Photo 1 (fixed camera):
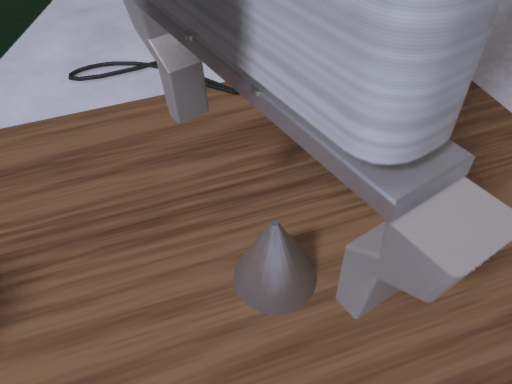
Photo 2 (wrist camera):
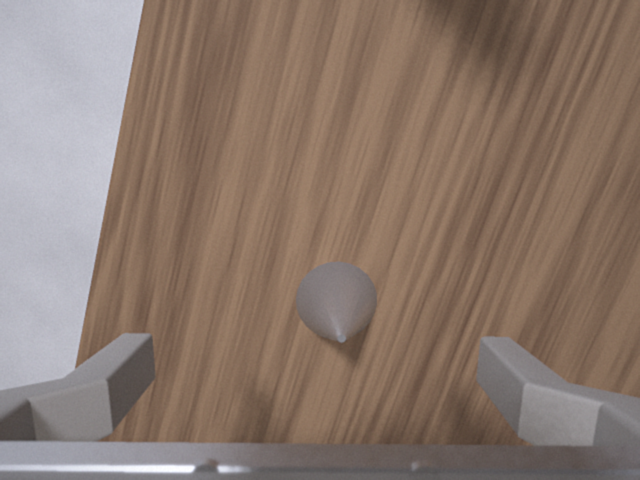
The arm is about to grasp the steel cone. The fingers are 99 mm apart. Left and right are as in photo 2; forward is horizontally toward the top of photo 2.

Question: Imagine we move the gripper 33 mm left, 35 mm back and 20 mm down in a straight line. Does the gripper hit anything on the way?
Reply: No.
